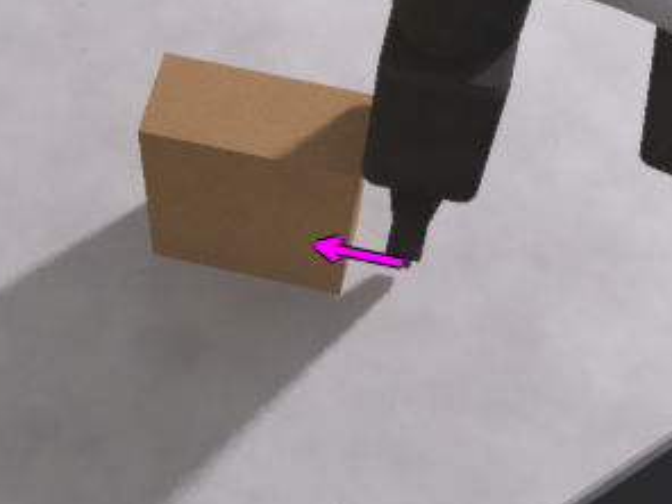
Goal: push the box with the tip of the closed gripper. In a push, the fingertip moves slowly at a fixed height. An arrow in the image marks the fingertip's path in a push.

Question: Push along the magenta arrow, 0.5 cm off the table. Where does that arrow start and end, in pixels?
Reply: From [400, 263] to [318, 245]

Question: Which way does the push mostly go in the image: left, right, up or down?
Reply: left

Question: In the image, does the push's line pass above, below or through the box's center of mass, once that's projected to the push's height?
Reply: Through it

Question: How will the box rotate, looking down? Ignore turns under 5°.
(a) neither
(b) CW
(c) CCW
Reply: a
